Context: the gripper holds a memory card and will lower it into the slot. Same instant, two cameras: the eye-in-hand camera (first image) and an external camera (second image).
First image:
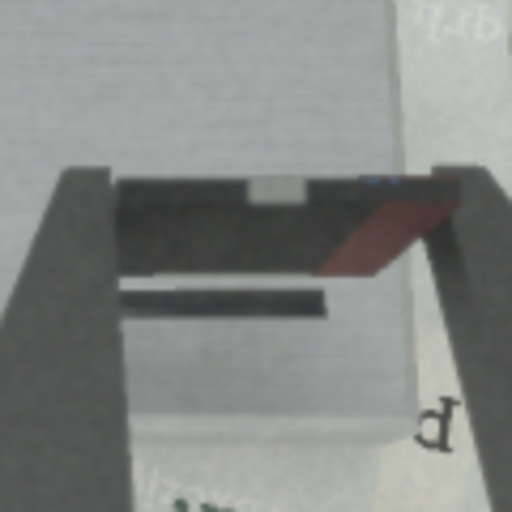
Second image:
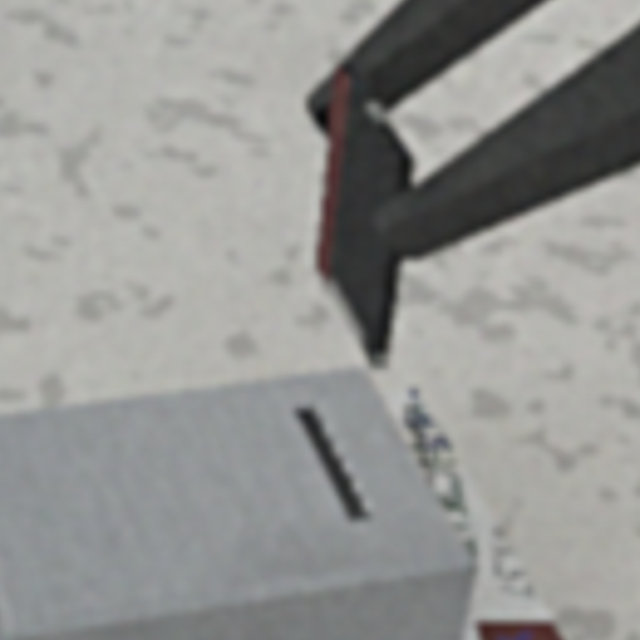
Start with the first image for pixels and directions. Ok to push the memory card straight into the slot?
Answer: Yes. It's lined up and straight, so slide it straight in.

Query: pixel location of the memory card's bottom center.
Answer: [234, 266]

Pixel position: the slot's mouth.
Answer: [201, 303]

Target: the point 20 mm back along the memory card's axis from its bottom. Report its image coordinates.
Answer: [265, 222]

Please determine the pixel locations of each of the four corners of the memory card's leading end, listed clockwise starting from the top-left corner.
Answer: [96, 254], [372, 253], [373, 277], [97, 278]

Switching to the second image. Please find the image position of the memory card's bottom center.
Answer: [349, 317]

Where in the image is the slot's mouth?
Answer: [331, 461]

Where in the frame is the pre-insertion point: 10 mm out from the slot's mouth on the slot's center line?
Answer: [338, 405]

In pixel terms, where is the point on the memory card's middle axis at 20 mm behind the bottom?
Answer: [364, 190]

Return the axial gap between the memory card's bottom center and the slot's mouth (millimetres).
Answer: 24.8

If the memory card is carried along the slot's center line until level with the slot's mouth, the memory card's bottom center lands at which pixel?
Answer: [332, 459]

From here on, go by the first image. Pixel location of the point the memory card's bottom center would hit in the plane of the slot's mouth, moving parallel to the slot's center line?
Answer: [205, 305]
